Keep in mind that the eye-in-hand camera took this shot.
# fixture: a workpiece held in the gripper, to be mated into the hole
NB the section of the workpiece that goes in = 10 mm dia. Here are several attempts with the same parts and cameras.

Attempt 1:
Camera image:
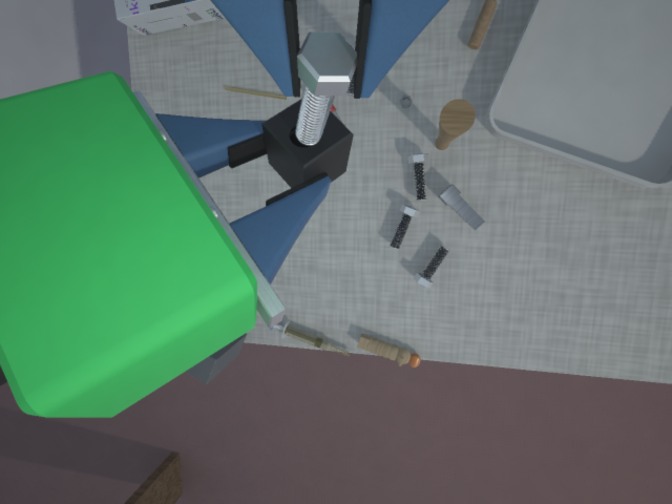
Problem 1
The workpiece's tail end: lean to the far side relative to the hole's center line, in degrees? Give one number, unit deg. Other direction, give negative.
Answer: -6

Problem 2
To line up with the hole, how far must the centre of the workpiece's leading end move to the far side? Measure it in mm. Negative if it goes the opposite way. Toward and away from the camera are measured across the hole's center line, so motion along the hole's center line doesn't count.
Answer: -0.1
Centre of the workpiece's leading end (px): [308, 134]

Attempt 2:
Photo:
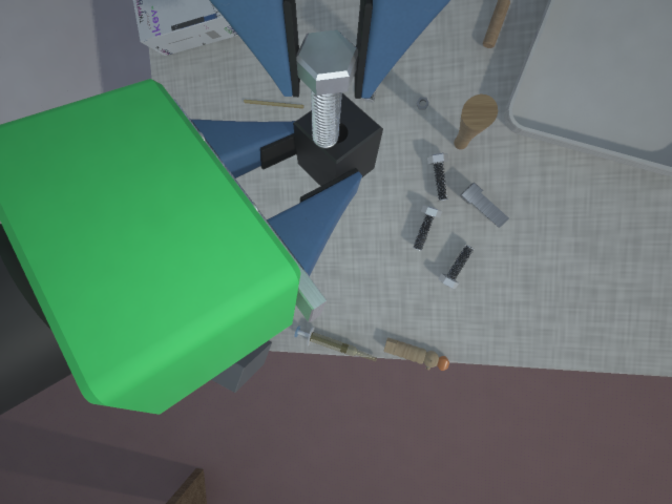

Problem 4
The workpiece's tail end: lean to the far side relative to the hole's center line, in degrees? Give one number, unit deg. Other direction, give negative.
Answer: -6

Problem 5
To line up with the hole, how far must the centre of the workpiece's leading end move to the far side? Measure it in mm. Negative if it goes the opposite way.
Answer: 3.5
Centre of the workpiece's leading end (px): [325, 136]

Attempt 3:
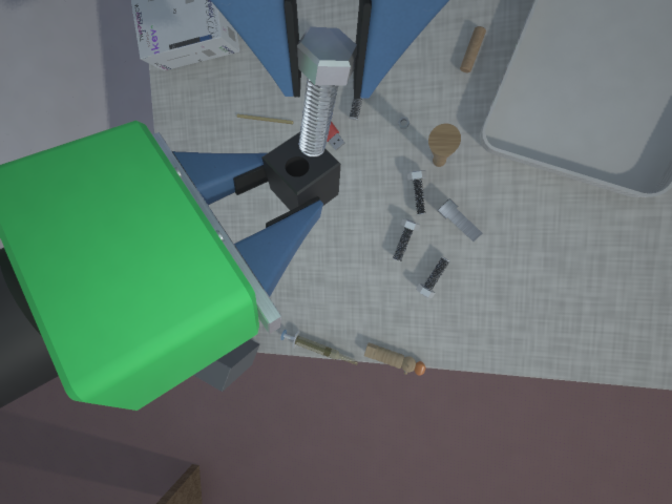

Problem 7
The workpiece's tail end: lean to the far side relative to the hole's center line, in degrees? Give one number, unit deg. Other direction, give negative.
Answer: 5

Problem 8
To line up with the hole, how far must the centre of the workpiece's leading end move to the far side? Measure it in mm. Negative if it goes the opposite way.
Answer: 7.9
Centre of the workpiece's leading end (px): [311, 147]

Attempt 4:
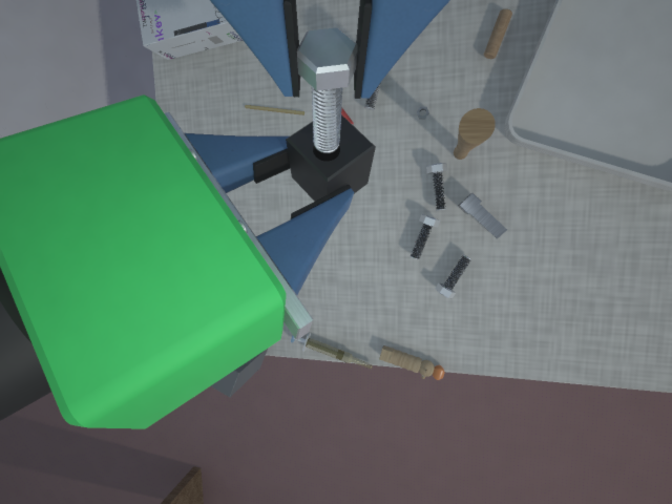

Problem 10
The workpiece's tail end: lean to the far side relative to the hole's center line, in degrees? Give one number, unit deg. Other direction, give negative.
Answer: 0

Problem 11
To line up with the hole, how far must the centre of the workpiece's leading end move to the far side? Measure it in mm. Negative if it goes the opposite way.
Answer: 0.0
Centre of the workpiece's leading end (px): [326, 142]
